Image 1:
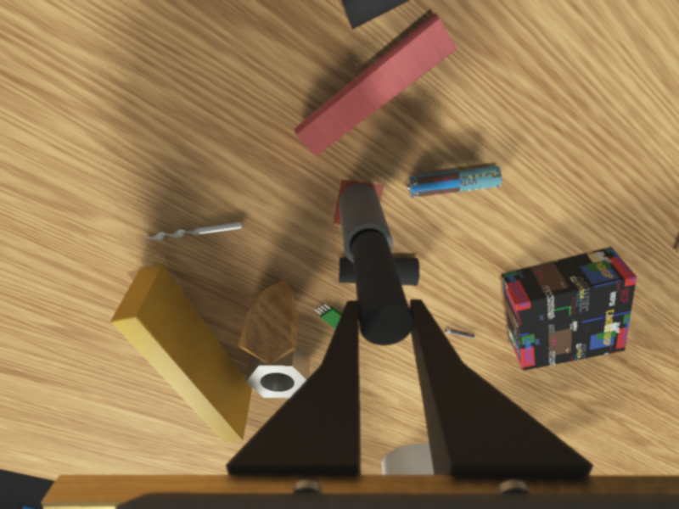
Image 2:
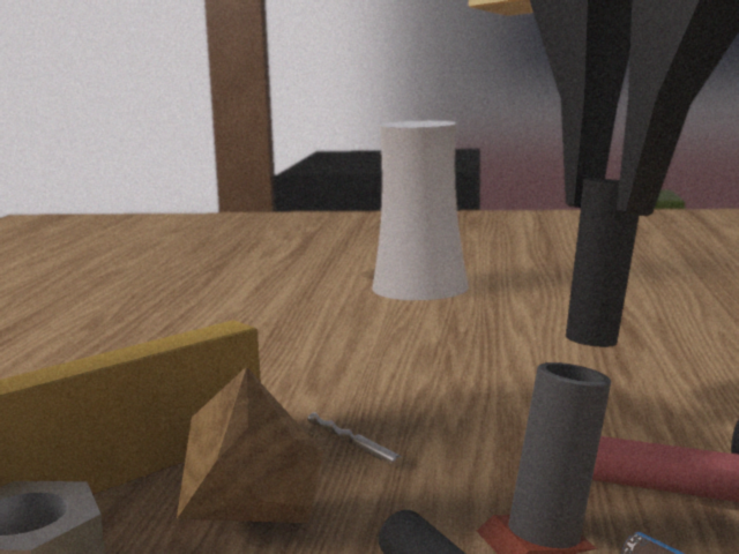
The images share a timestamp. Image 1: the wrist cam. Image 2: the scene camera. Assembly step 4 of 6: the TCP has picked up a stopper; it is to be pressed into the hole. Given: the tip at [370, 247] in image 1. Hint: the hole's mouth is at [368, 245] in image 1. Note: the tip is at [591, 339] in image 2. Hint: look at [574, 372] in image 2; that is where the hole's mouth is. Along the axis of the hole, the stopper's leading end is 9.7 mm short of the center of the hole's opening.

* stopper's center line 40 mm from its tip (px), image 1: [384, 314]
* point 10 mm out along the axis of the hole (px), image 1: [370, 257]
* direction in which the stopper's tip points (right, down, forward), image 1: [-0.04, -0.54, 0.84]
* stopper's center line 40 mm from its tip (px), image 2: [611, 200]
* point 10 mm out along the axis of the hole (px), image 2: [580, 338]
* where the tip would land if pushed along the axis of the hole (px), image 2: [584, 372]
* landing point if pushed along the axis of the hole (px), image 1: [368, 236]
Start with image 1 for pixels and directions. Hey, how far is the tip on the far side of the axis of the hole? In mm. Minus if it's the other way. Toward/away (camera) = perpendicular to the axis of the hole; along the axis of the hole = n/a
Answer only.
-4.0
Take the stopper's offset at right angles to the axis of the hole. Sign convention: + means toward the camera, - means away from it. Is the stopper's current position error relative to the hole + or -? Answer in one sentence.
The error is +.
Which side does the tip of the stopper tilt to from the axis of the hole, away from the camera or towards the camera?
towards
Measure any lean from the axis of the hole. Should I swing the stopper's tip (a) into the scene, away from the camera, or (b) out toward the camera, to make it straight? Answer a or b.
a
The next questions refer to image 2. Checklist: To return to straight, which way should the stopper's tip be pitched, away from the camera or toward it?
The tip should be pitched 2° toward the camera.
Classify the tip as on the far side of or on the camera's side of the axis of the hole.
far side
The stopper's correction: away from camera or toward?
Toward the camera.
